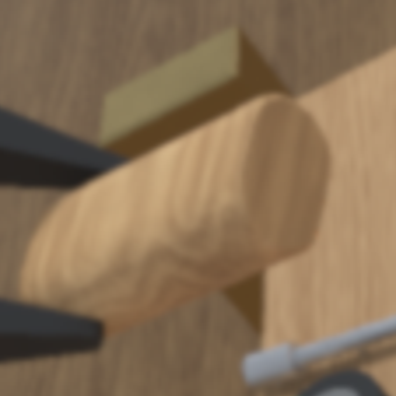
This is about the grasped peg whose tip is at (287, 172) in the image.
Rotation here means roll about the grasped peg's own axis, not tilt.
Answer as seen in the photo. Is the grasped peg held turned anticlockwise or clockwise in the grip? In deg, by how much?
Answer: Clockwise, 4°

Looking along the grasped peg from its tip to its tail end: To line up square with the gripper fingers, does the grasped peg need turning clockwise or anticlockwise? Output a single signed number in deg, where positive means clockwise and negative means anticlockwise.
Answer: -4

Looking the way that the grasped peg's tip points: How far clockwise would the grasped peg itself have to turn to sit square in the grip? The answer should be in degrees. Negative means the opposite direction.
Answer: 4
